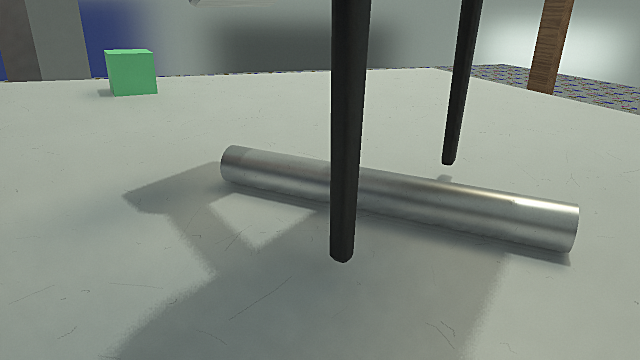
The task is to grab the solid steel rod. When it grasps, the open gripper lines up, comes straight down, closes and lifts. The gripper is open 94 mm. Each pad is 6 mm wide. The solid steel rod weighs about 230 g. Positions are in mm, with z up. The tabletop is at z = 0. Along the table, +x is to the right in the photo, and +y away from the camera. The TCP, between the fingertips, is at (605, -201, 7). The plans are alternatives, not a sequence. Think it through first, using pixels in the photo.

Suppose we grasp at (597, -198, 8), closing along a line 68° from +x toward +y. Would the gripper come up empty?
Open fingertips: (347, 249) and (409, 155)
Their height above the table: 8 mm
Way in: clear.
The fingers overlap it by 8 mm from their tips.
Width at the pads: 16 mm
Once gripped, the pads press on it head-on.
Weight: about 230 g
Center of mass: (376, 190), 4 mm horizontally from the middle of where it's gripped
The pads can hold that.
Answer: No.

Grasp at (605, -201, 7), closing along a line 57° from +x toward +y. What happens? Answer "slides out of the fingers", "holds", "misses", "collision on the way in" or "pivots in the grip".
Open fingertips: (347, 253) and (445, 165)
Their height above the table: 7 mm
Way in: clear.
The fingers overlap it by 10 mm from their tips.
Width at the pads: 16 mm
Once gripped, the pads press on it about 10° from head-on.
Weight: about 230 g
Center of mass: (376, 190), 12 mm horizontally from the middle of where it's gripped
The pads can hold that.
Answer: holds

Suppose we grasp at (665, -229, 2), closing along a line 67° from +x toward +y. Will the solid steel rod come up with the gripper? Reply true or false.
Open fingertips: (633, 347) and (582, 197)
Their height above the table: 2 mm
Way in: clear.
Between the pads: nothing. They close 7 mm to the side of it.
Answer: false

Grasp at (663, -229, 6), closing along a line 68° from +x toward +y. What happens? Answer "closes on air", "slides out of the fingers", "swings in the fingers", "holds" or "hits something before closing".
Open fingertips: (635, 336) and (577, 189)
Their height above the table: 6 mm
Way in: clear.
Between the pads: nothing. They close 5 mm to the side of it.
Answer: closes on air
